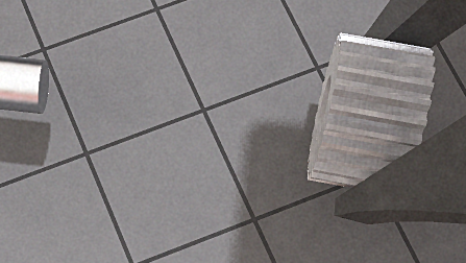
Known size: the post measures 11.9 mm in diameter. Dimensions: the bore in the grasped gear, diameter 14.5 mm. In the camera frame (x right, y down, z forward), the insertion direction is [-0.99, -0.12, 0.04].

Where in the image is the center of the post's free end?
(43, 87)
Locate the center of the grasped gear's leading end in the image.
(323, 107)
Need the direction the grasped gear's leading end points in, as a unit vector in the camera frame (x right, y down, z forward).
[-0.98, -0.19, 0.07]
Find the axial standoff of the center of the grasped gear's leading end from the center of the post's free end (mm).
63 mm
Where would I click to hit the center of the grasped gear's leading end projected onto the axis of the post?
(323, 117)
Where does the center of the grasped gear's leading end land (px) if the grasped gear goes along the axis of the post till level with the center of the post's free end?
(46, 77)
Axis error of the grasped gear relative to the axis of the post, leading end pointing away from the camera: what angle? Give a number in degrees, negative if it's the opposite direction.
2.4
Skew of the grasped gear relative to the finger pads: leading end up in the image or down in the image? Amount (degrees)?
up, 4.7°
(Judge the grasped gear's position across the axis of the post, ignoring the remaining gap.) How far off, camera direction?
2 mm too far from the camera.
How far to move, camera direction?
2 mm toward the camera.
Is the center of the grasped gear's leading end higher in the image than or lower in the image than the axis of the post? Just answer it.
higher
